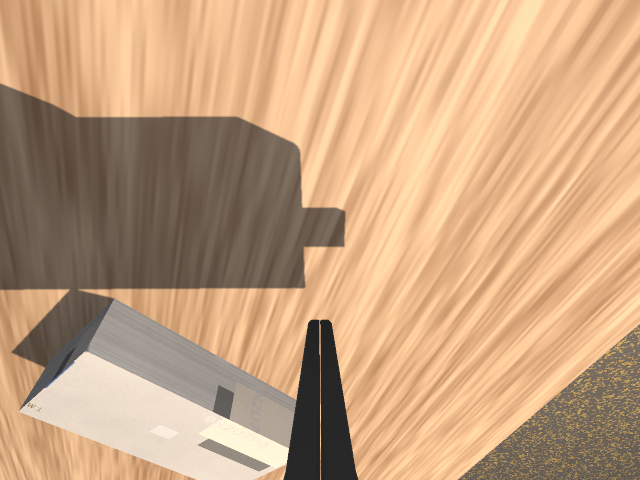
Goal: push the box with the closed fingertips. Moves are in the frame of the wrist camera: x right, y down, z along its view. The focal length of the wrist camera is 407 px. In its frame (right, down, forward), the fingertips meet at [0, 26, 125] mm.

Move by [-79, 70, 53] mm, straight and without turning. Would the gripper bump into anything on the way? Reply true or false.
true

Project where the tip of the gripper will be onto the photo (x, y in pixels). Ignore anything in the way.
[139, 458]

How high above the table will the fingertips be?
15 mm

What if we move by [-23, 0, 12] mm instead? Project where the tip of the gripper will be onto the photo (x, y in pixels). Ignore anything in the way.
[252, 316]
